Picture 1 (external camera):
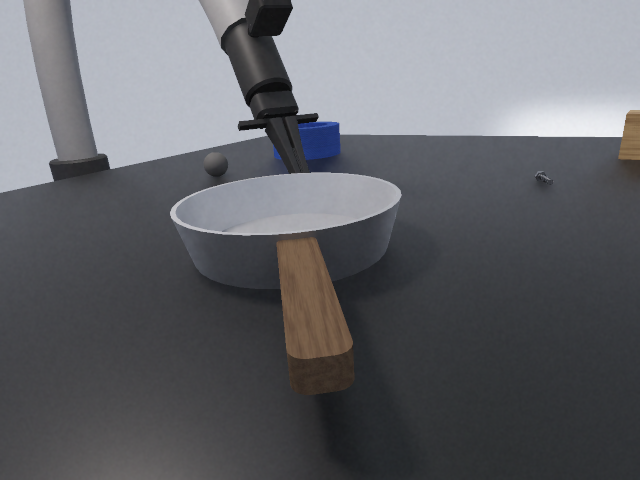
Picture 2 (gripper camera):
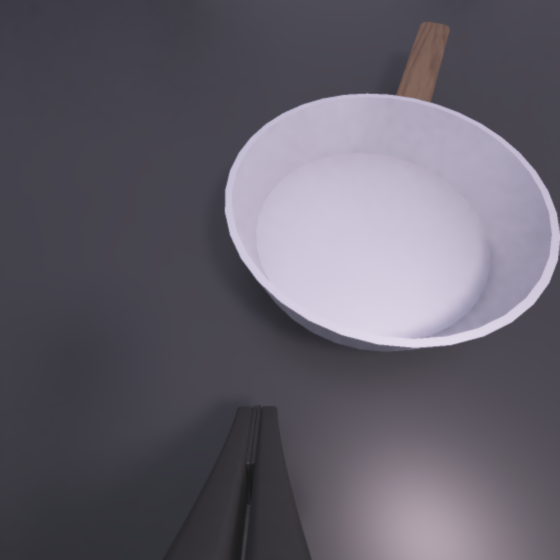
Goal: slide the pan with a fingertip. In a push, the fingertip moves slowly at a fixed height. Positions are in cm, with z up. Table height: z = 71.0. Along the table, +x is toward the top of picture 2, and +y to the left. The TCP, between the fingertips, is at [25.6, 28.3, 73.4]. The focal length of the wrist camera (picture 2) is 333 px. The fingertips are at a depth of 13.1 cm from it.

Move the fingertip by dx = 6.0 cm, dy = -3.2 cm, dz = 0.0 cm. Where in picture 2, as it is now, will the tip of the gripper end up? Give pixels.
[327, 286]

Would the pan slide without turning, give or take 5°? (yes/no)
yes
